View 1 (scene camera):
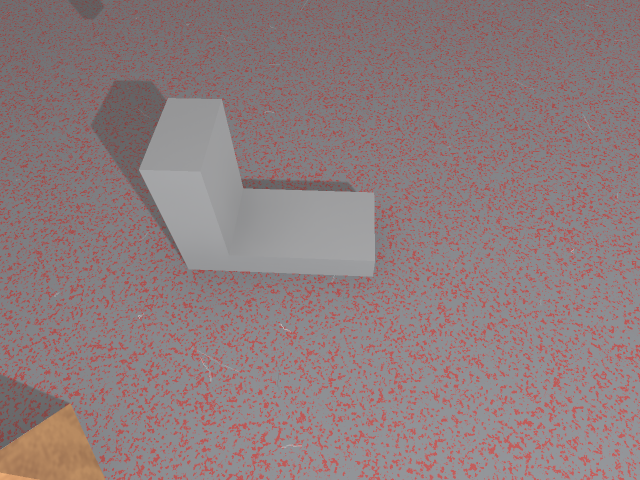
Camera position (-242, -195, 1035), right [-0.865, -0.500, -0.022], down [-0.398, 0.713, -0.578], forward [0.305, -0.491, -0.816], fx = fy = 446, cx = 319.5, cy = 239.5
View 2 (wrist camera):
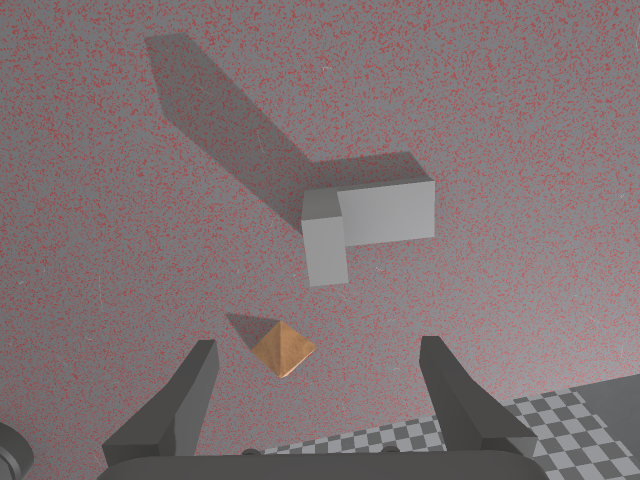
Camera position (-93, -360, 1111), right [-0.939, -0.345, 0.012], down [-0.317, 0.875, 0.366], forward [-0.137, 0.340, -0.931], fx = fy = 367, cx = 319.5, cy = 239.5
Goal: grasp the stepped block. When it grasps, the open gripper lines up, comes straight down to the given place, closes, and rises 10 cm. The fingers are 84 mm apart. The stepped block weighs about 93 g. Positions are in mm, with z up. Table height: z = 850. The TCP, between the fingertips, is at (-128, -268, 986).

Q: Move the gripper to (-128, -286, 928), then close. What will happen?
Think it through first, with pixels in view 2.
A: Open fingertips: (253, 258) and (407, 256)
Their height above the table: 78 mm
Way in: clear.
Between the pads: nothing. They close 9 mm short of it.
Answer: The fingers miss it, and close on air.

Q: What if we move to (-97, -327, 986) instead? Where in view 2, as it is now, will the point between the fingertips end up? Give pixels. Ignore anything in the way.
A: (295, 195)

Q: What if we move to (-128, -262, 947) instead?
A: (315, 311)

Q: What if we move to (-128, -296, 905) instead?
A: (334, 225)

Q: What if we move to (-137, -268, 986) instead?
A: (341, 357)

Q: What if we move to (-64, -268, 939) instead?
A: (201, 257)

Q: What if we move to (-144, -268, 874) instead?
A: (339, 254)

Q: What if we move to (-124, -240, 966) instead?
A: (291, 366)

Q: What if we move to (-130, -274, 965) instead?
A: (327, 313)
